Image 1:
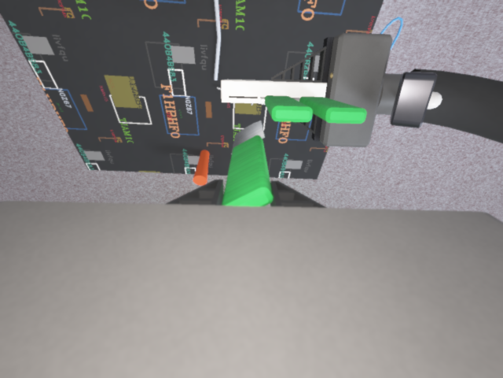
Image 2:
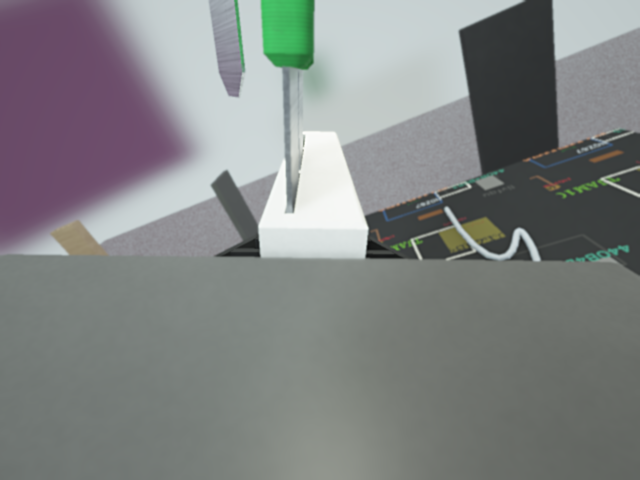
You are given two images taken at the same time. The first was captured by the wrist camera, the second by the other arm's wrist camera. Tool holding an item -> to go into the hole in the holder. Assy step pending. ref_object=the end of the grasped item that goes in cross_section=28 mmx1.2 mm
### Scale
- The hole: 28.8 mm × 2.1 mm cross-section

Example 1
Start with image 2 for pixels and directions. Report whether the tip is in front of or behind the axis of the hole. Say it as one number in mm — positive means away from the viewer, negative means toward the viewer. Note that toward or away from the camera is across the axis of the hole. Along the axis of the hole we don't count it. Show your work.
Tip at (234, 96), hole at (302, 140)
Gap along the axis ≈ 16.3 mm
Pushed straight in, it lands at (238, 141)
Its miss has a component of 1.2 px toward the viewer
Scale that way ≈ 0.47 px/mm
Offset = 1.2 / 0.47 = 2.6 mm
Answer: -2.6
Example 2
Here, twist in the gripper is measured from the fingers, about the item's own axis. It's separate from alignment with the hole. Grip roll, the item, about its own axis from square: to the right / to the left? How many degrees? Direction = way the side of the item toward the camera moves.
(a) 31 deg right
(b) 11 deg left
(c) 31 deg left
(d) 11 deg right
a
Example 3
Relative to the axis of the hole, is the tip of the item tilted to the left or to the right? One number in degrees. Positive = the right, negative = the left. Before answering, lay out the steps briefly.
Tip at (234, 96)
20 mm back along its center line: (226, 33)
If it were straight, that would be at (228, 33)
The difference has a component of 2.1 px to the left
At about 3.0 px/mm, that's 2.1 / 3.0 = 0.7 mm
Its tail end leans asin(0.7 / 20) = 2° that way, so its tip points to the right
Answer: 2
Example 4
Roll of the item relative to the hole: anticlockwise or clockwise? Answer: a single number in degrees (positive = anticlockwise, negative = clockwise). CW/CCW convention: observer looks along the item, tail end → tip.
31
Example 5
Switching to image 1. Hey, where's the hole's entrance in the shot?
(243, 97)
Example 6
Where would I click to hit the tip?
(248, 126)
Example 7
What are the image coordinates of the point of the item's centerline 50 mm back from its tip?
(247, 140)
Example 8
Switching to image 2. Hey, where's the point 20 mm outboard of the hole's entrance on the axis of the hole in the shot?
(302, 86)
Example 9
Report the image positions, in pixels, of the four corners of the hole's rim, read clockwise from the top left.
(301, 134), (306, 134), (304, 147), (298, 147)
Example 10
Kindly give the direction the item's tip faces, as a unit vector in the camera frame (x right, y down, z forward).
[0.02, 0.89, 0.46]
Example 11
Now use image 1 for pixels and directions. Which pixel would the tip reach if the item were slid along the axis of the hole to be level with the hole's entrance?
(248, 123)
